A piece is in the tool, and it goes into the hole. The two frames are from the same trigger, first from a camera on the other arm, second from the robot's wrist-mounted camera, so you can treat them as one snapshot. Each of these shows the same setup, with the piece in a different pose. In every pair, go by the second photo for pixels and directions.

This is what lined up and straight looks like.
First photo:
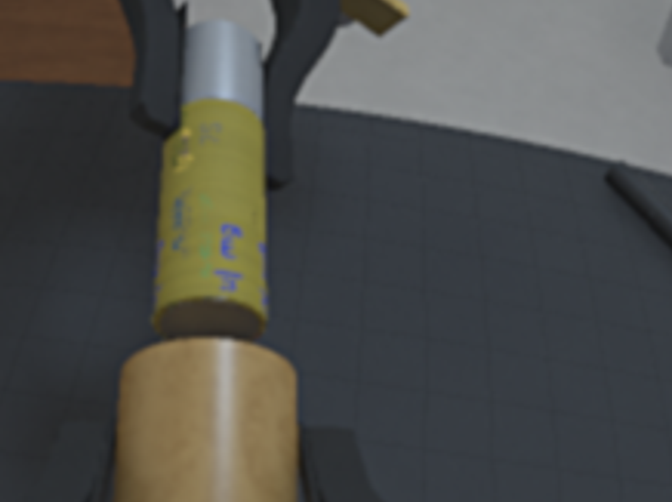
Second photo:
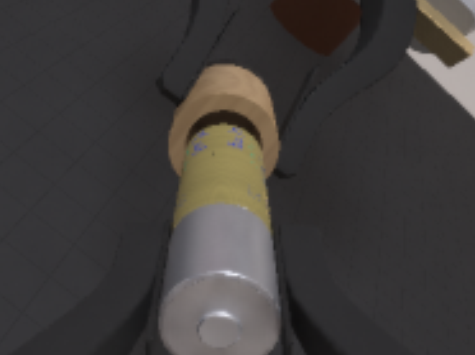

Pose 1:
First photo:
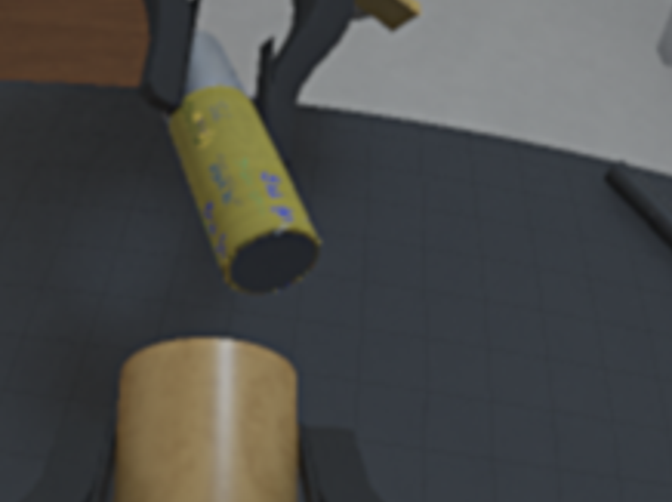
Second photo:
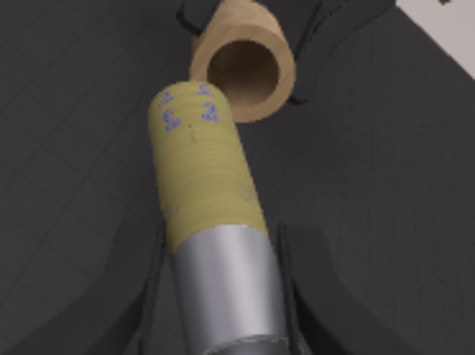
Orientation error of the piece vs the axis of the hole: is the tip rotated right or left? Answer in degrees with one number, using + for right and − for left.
-7
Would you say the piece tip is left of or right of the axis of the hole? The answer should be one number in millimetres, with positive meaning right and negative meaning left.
-14
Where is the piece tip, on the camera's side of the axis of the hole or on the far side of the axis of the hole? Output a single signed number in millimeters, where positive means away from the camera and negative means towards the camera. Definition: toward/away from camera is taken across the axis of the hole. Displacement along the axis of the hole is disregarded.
-1
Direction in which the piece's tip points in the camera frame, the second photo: [-0.17, -0.74, 0.65]

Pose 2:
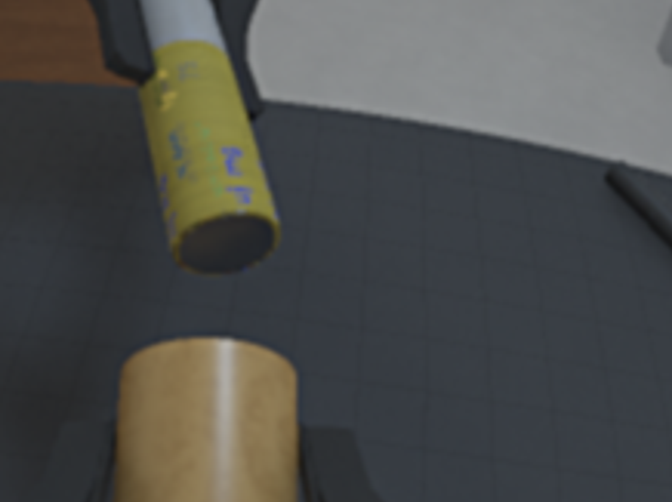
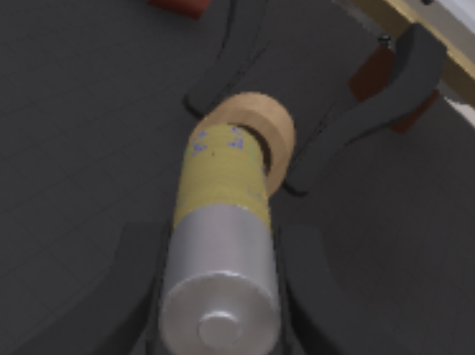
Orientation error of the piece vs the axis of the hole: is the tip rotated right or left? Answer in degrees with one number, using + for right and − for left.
-9
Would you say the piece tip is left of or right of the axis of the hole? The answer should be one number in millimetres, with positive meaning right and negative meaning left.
0
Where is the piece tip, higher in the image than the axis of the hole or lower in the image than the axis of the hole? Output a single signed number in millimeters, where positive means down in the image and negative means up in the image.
-5
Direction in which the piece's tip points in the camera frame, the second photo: [0.02, -0.48, 0.88]

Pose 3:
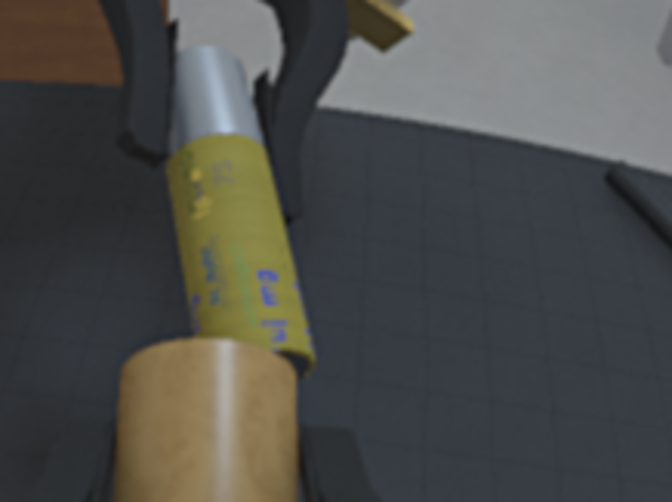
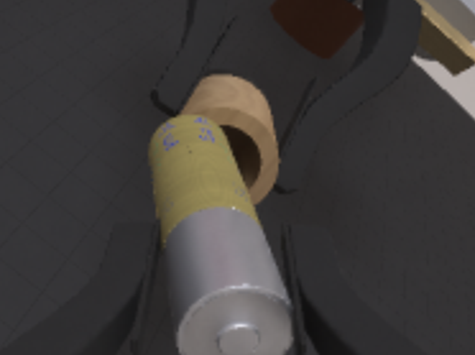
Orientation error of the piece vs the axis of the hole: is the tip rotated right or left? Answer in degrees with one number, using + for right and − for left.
-10
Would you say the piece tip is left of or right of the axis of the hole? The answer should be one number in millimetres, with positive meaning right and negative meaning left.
-8
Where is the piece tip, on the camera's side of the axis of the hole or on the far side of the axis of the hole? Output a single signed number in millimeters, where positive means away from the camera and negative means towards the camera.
-3
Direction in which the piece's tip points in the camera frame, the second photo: [-0.15, -0.54, 0.83]
